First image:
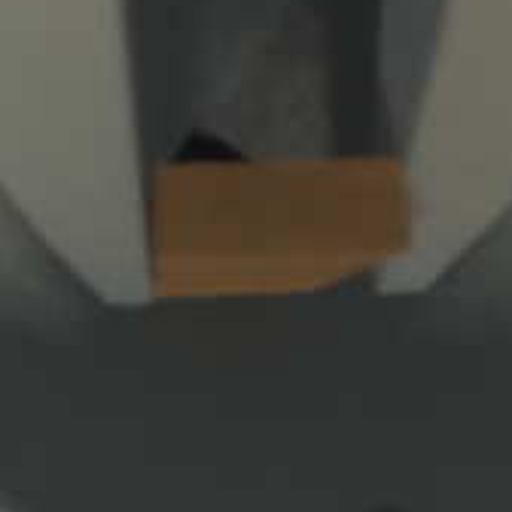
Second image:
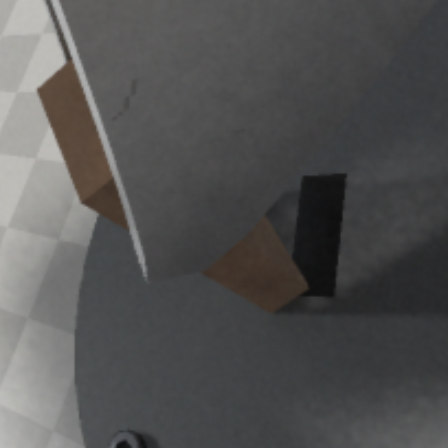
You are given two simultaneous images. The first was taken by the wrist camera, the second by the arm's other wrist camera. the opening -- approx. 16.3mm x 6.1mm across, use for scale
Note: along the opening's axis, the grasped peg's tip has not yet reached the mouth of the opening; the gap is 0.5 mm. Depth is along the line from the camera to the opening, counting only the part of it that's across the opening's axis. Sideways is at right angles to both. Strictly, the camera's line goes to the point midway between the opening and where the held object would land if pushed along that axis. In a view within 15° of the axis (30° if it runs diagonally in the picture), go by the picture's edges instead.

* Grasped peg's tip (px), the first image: (227, 264)
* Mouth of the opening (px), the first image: (247, 192)
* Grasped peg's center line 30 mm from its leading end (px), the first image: (266, 224)
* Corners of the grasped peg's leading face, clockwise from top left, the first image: (145, 238), (306, 232), (310, 290), (147, 297)
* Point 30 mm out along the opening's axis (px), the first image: (277, 126)
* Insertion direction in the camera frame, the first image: [-0.02, 0.14, 0.99]
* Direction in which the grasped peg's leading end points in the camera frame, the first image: [-0.06, 0.14, 0.99]
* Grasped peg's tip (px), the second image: (261, 250)
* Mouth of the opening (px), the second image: (317, 233)
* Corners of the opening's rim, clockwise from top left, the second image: (302, 176), (346, 172), (334, 297), (287, 295)
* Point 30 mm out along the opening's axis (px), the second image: (191, 125)
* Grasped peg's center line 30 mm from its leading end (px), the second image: (130, 159)
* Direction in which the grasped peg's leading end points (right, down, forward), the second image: [0.60, 0.40, 0.69]
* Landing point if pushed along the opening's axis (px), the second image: (262, 251)
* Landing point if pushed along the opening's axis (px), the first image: (227, 264)
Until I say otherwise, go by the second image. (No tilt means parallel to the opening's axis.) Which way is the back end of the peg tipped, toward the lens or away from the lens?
Toward the lens
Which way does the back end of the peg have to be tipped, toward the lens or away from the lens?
Away from the lens
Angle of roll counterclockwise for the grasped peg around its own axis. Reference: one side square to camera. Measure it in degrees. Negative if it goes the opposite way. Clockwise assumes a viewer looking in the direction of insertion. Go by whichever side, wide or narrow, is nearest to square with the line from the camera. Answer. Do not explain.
-22
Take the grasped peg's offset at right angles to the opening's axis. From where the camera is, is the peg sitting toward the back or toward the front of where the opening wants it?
back
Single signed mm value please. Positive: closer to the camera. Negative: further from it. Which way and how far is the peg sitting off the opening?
-4
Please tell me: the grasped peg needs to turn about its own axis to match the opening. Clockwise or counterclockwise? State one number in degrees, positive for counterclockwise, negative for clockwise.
-36
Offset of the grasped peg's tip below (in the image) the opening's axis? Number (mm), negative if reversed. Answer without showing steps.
6
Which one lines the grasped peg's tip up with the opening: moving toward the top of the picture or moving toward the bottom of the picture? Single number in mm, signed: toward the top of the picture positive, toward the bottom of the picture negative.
6
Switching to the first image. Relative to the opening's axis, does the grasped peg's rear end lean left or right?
Right
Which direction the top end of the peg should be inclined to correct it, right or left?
It should be inclined to the left.
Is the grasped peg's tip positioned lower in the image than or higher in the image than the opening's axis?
Lower
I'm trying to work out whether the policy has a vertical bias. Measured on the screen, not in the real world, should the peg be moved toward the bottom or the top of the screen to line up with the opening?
Top
